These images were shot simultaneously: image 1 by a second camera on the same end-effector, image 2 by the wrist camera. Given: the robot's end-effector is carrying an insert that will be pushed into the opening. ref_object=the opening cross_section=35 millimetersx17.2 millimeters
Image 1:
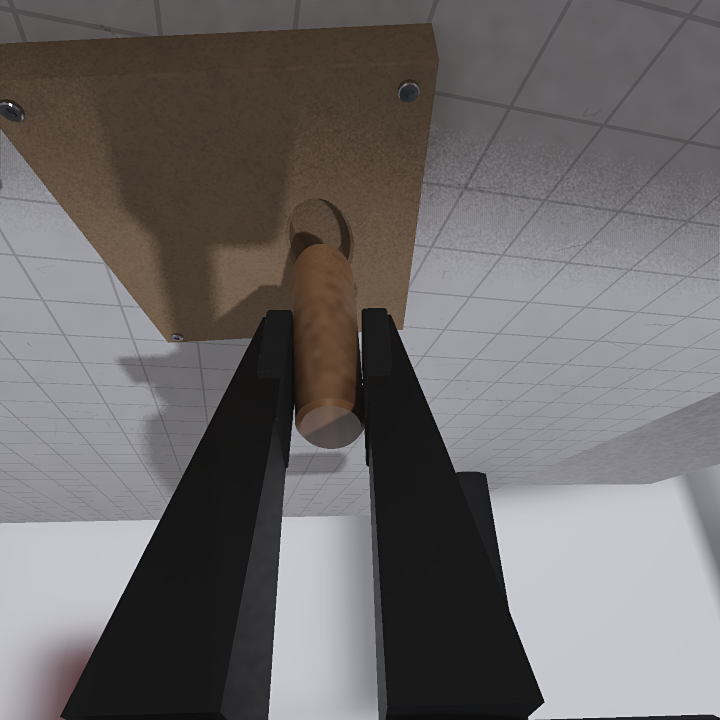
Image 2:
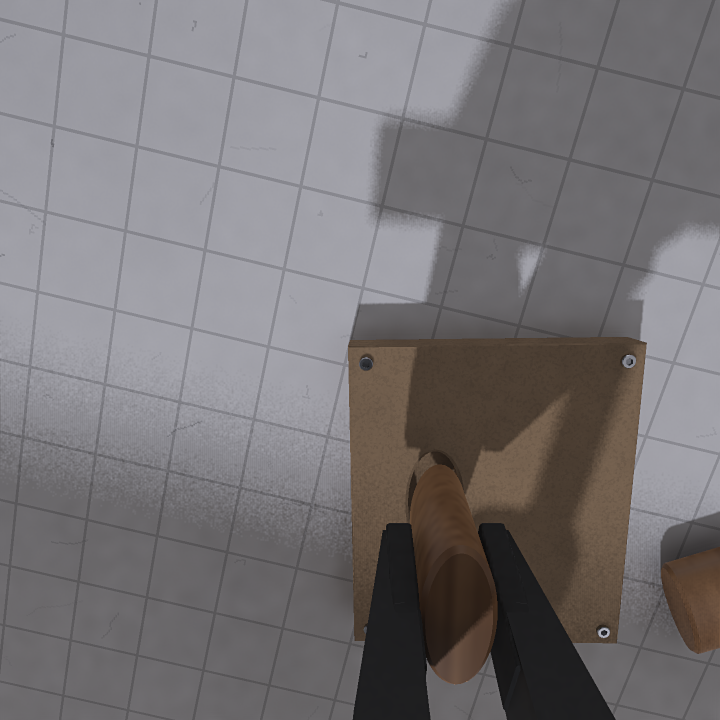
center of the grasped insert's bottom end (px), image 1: (323, 281)
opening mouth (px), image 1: (320, 245)
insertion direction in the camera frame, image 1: [-0.06, -0.90, 0.44]
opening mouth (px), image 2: (434, 503)
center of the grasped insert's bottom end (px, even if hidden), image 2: (437, 516)
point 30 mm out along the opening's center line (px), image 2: (448, 558)
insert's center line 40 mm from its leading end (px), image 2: (456, 610)
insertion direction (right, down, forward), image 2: [0.03, -0.20, 0.98]
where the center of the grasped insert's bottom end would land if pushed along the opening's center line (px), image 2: (433, 498)
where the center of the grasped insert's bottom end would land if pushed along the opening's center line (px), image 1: (322, 249)
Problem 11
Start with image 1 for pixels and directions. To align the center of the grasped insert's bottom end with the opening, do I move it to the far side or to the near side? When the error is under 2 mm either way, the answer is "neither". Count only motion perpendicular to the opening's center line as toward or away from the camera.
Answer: neither
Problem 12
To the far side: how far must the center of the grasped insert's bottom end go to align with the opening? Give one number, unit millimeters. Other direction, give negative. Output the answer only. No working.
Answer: -2
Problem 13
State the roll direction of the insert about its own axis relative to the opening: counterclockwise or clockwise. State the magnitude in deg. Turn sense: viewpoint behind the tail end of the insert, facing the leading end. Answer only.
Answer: clockwise, 1 degree
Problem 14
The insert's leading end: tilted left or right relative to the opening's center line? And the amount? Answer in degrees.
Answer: left, 1 degree
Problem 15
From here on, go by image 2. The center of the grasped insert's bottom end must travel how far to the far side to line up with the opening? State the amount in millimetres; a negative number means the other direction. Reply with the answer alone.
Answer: 2
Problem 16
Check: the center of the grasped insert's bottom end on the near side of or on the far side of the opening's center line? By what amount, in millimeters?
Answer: near side, 2 mm
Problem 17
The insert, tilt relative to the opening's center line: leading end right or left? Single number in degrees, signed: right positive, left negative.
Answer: 1
